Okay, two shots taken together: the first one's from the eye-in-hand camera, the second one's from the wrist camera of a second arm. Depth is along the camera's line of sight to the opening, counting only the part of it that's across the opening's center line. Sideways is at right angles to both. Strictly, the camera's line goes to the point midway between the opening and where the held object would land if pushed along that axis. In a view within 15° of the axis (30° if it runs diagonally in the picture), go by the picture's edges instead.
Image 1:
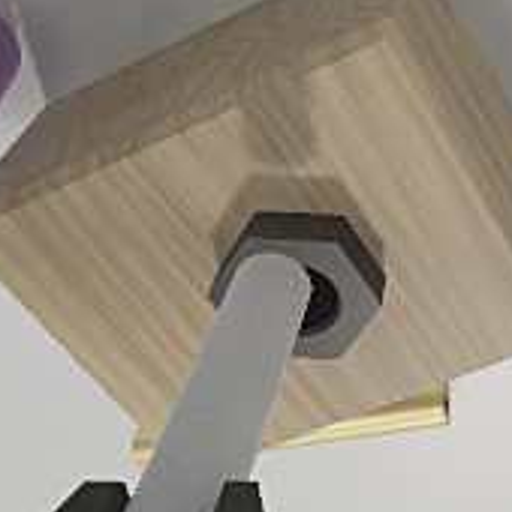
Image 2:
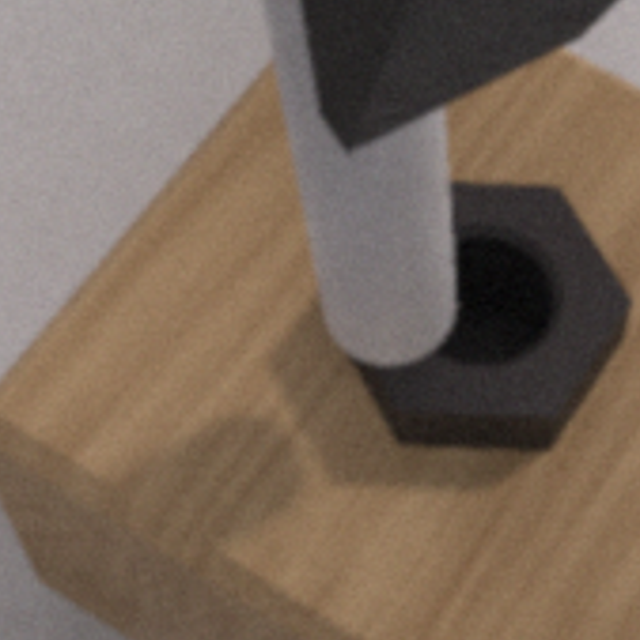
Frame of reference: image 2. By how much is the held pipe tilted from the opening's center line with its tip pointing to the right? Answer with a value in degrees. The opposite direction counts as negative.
+2
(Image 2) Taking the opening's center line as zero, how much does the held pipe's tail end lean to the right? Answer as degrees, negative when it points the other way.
-2
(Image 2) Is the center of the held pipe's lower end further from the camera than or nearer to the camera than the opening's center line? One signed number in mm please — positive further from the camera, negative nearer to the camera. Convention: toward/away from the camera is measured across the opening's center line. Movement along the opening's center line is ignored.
-4.5
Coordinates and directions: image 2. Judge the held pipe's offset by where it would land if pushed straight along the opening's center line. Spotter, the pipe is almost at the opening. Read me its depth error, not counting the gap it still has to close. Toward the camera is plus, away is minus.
+4.5 mm
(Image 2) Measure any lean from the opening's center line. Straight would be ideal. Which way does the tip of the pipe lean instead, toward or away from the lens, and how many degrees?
Away from the lens, 3°
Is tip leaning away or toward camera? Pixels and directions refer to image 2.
away
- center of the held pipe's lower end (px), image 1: [273, 285]
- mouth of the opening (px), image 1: [294, 301]
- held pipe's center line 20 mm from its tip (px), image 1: [226, 402]
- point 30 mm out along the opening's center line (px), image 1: [239, 494]
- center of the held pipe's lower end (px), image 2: [389, 304]
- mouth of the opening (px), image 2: [481, 294]
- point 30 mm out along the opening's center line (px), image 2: [498, 45]
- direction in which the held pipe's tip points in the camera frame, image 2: [-0.01, 0.45, 0.89]
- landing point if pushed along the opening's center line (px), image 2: [390, 349]
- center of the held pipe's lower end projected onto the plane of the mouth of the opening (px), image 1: [284, 251]
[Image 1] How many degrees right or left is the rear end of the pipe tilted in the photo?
2° left.
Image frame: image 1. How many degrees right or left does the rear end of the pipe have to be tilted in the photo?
2° right.
